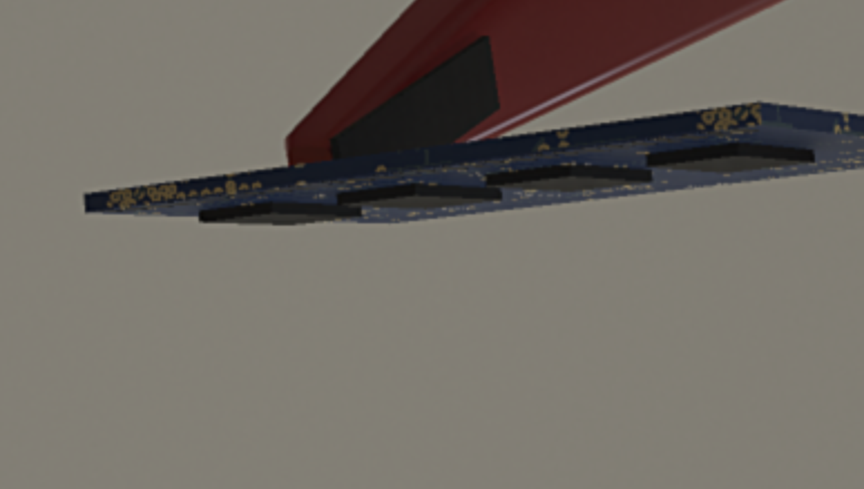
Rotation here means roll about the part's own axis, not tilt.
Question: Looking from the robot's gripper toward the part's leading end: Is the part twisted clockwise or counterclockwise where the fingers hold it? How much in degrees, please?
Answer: 7 deg clockwise
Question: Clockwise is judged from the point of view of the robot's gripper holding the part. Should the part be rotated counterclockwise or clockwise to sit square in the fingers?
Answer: Counterclockwise
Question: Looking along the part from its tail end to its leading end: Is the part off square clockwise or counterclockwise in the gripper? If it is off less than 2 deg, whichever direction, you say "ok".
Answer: Clockwise
